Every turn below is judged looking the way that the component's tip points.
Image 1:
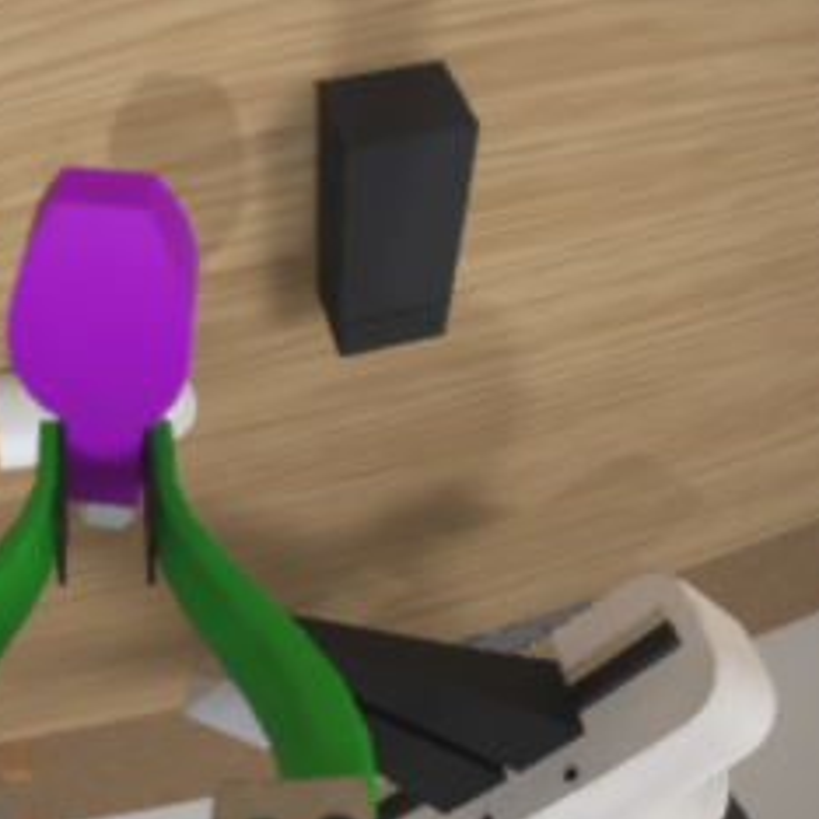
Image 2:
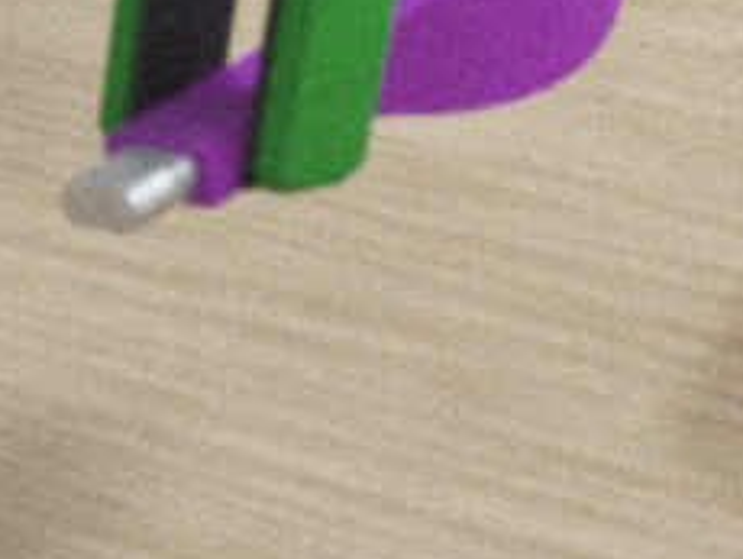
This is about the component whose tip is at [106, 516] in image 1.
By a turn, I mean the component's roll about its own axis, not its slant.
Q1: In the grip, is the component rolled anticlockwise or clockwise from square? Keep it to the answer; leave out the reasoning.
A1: Clockwise
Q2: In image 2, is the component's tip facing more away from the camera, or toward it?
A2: Toward
